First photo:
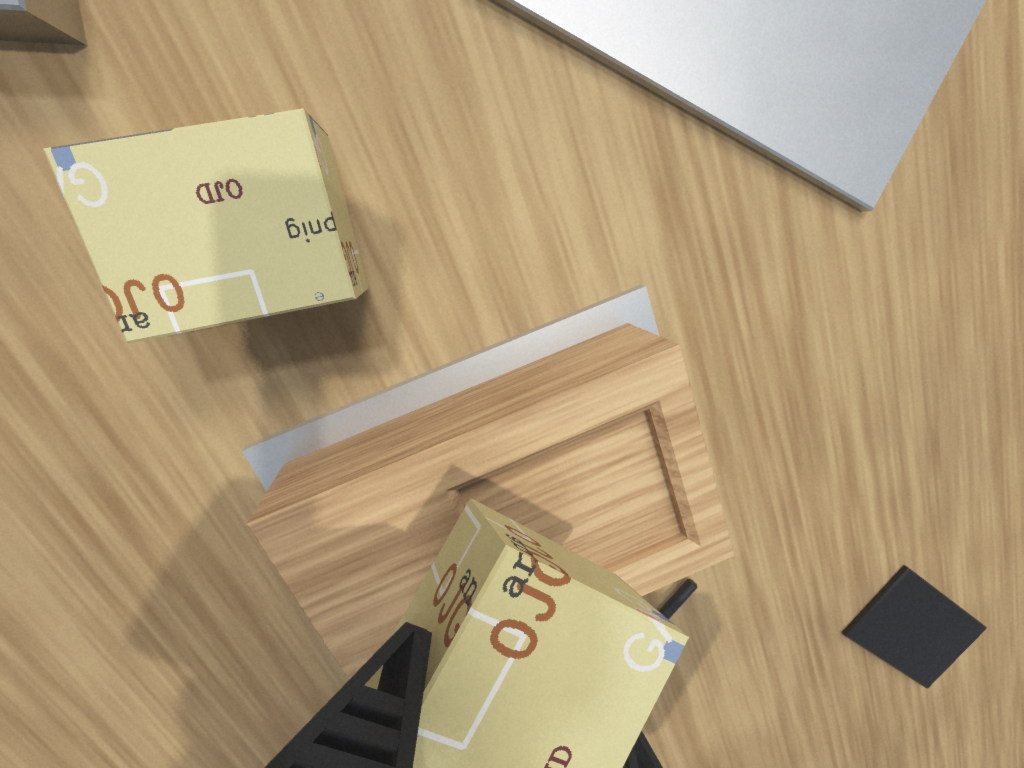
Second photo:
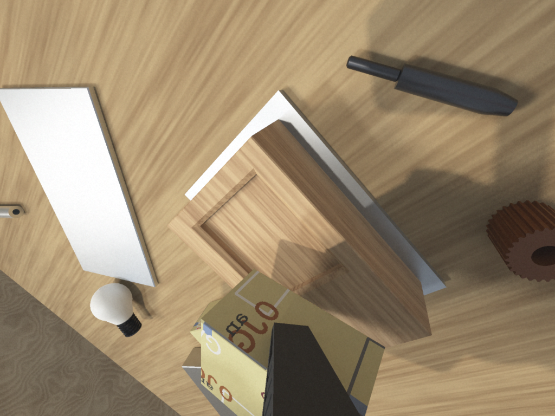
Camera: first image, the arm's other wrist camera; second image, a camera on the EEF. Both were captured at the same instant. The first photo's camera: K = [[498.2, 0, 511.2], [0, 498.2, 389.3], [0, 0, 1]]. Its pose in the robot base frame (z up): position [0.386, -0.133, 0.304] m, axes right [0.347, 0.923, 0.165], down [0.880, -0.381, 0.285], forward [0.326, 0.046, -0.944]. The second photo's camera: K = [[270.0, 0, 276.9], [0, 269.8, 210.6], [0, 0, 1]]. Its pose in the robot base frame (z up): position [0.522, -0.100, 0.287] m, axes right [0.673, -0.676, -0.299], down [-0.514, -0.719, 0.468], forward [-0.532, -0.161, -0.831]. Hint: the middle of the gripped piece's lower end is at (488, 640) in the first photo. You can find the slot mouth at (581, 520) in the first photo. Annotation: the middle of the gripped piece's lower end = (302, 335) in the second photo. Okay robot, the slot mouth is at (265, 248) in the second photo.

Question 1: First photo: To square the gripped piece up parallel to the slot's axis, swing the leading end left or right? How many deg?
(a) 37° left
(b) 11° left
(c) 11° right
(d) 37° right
c

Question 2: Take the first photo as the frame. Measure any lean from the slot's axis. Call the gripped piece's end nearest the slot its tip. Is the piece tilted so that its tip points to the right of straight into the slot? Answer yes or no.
no

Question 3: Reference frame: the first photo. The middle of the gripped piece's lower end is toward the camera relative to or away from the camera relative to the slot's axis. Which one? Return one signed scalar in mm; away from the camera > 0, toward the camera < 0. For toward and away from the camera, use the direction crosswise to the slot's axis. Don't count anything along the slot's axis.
3

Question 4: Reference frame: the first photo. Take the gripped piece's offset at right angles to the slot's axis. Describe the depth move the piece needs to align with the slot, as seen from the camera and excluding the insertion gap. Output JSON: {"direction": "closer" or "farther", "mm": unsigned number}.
{"direction": "closer", "mm": 3}

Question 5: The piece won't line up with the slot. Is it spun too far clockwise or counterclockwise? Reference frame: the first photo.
It's spun 35° too far counterclockwise.

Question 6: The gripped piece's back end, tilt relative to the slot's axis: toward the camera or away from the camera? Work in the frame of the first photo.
Toward

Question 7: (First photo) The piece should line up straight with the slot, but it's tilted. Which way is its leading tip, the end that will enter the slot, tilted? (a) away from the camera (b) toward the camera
a

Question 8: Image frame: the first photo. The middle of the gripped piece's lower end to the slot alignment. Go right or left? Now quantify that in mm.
Right, 26 mm

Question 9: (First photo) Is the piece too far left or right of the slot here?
left
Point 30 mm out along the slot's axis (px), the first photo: (633, 612)
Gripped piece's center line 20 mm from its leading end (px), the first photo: (520, 712)
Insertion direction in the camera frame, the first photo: [-0.16, -0.28, 0.94]
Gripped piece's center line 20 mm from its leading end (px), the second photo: (269, 388)
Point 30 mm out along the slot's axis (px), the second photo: (231, 307)
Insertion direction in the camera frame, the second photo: [0.30, -0.47, 0.83]
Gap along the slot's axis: 21 mm
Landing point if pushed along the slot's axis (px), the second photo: (313, 292)
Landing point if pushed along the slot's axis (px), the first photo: (477, 572)

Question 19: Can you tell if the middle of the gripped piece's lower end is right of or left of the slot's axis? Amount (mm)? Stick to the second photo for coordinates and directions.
Right, 24 mm

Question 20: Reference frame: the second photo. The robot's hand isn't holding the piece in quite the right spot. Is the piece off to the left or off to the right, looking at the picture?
It's off to the right.

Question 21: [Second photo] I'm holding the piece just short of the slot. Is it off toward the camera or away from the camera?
It's off away from the camera.

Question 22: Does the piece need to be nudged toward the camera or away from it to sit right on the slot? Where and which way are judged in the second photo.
Toward it
